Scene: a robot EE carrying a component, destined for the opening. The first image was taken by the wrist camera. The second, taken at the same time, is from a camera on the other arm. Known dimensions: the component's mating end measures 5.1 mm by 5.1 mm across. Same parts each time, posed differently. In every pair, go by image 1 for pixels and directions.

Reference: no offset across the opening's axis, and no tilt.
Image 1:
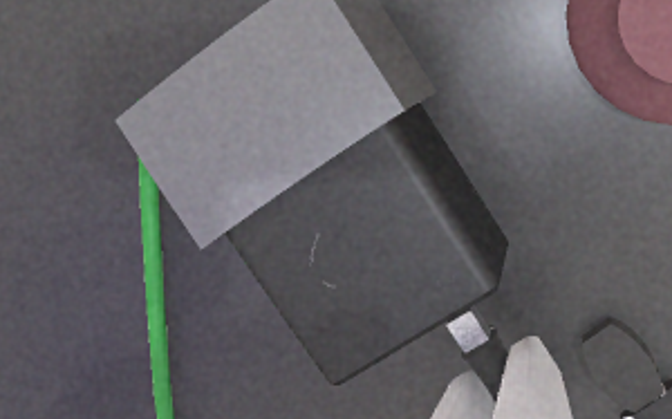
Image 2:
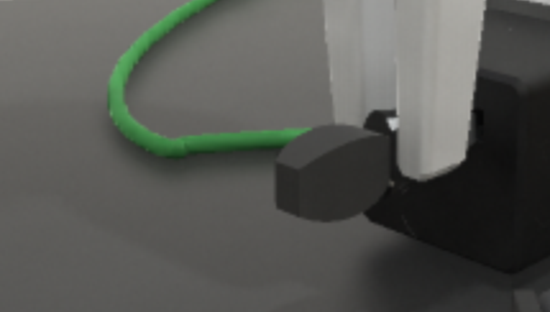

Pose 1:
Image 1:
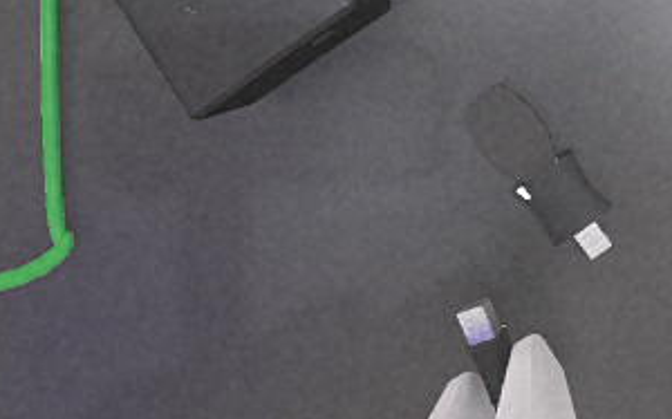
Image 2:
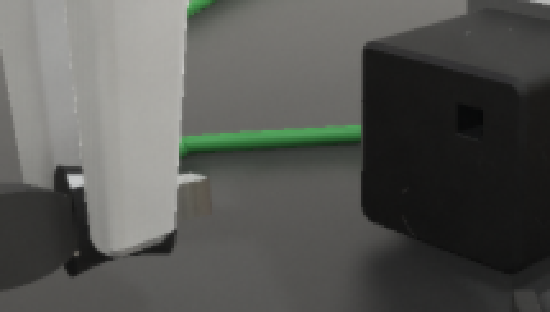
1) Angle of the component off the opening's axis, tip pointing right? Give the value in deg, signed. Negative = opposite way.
+10
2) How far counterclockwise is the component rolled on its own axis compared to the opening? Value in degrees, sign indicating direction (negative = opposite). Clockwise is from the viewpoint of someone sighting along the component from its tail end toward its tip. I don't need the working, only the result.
+9
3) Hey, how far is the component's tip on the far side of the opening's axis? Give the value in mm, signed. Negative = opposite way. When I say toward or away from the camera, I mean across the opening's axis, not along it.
-1.8
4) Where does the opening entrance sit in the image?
[321, 38]
